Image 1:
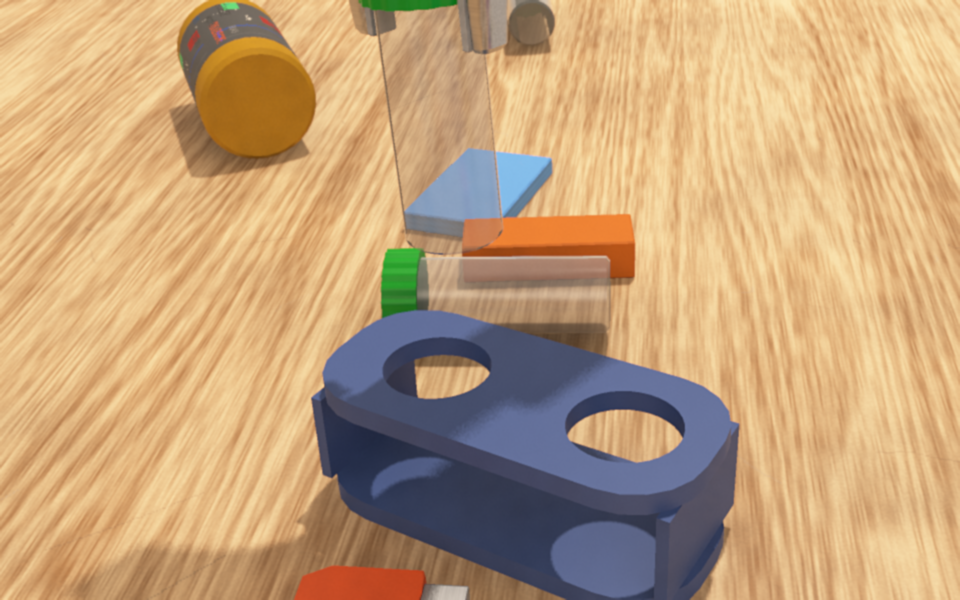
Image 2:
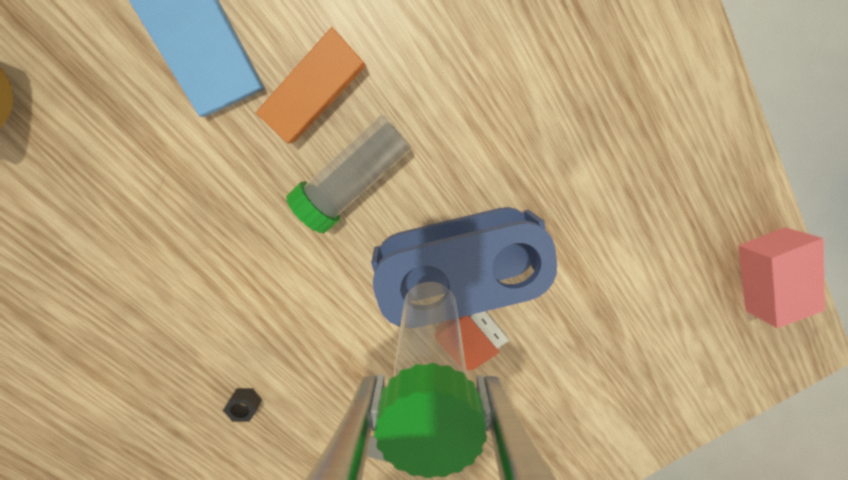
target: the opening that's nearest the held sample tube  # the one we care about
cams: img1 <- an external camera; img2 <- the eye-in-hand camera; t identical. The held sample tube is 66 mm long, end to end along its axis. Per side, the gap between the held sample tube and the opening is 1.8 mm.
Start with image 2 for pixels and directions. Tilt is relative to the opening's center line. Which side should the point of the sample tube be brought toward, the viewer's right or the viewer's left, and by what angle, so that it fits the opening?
The viewer's left, 4°
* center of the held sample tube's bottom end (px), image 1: (454, 236)
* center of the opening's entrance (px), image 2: (425, 288)
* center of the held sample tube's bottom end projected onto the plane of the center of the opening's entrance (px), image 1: (462, 351)
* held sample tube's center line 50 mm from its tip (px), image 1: (429, 21)
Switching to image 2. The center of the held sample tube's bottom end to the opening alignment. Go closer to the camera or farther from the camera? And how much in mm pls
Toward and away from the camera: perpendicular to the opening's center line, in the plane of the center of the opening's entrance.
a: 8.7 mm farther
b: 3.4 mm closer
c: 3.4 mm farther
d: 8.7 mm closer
a
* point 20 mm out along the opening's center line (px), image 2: (428, 308)
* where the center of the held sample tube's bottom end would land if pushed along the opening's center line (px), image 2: (424, 273)
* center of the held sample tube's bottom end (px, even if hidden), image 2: (430, 304)
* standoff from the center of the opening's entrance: 31.9 mm
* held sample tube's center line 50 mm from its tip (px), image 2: (430, 389)
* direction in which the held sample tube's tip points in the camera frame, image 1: [0.10, 0.89, 0.45]
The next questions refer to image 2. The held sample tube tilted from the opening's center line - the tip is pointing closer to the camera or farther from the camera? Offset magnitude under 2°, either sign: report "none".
none
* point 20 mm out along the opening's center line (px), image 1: (431, 295)
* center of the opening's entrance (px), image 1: (436, 366)
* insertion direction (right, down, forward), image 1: [0.05, 0.86, 0.51]
